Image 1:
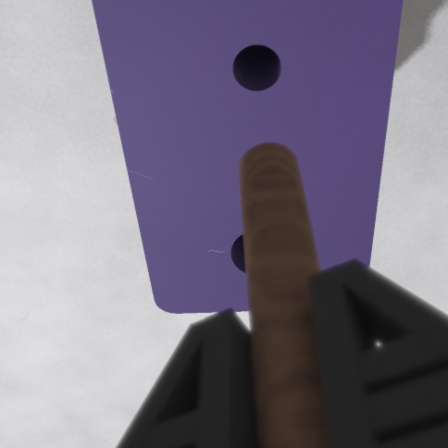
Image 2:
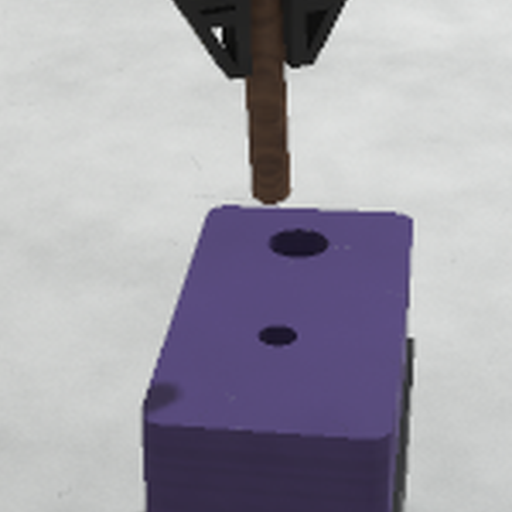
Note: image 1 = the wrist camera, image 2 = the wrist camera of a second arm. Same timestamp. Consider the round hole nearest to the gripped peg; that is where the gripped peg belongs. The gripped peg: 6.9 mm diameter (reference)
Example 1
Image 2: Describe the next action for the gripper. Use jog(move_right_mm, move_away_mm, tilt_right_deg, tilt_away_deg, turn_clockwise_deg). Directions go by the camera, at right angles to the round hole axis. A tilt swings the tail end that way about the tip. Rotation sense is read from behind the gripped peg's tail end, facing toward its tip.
jog(1.1, 2.0, 3, 1, 0)
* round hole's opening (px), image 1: (256, 68)
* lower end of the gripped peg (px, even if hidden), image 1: (267, 164)
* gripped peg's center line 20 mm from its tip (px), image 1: (284, 283)
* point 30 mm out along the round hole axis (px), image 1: (260, 184)
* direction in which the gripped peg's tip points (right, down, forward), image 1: [-0.05, -0.67, 0.74]
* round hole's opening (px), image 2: (277, 335)
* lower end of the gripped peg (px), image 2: (271, 198)
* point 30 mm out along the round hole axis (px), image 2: (278, 189)
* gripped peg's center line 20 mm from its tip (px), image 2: (265, 91)
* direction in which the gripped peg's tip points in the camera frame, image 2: [0.11, 0.84, 0.54]
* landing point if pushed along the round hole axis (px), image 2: (271, 341)
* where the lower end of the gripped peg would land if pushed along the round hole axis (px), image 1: (262, 54)
